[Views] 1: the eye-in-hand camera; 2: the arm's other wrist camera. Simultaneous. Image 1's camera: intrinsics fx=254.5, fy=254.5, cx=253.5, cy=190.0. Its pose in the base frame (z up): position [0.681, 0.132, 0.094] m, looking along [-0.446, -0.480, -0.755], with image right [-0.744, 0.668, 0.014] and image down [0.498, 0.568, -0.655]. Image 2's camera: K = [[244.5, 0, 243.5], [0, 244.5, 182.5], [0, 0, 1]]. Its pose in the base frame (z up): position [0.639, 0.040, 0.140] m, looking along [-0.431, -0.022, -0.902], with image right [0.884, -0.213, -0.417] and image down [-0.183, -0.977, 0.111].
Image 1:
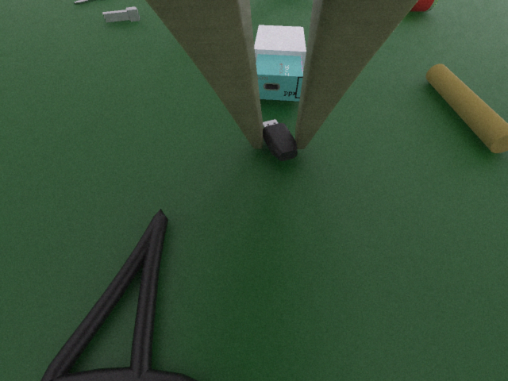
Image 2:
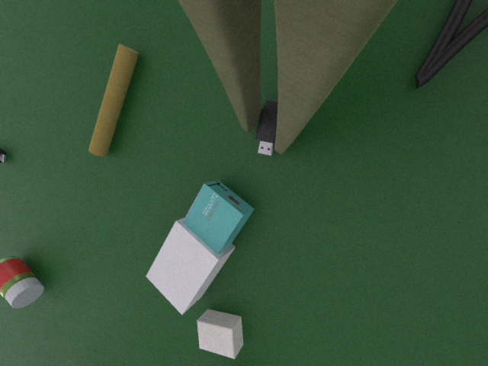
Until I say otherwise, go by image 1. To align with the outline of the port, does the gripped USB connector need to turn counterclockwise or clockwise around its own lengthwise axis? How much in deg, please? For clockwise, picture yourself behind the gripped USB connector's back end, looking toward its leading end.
4 degrees clockwise
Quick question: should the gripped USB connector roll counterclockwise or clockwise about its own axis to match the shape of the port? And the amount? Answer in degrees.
4 degrees clockwise
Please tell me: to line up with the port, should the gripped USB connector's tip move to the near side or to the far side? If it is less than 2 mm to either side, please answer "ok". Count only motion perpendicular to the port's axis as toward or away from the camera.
Near side
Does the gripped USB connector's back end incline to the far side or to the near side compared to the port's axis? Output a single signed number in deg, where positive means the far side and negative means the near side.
+1
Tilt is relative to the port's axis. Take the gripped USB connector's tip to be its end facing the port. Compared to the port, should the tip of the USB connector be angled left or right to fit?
Right.
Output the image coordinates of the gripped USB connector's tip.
(269,122)
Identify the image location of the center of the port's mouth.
(271,86)
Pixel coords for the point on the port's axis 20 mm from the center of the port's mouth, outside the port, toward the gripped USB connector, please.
(270,104)
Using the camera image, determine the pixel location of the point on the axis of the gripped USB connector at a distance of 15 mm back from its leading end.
(278,139)
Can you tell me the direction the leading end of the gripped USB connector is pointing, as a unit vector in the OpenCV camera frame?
[-0.29, -0.74, 0.61]
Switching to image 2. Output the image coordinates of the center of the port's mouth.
(233,200)
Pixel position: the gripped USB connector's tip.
(264,154)
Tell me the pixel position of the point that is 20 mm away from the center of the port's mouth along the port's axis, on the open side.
(251,171)
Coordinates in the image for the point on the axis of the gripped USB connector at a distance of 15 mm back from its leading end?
(270,126)
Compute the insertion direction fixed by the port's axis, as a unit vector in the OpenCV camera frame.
[-0.50, 0.80, 0.33]
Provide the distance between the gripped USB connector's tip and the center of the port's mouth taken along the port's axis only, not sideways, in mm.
31
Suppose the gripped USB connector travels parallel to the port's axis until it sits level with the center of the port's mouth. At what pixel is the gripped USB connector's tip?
(237,198)
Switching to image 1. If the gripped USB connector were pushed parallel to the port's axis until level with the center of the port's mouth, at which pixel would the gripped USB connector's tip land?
(271,93)
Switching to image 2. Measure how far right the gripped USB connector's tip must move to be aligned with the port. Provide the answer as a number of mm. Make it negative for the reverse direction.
-1
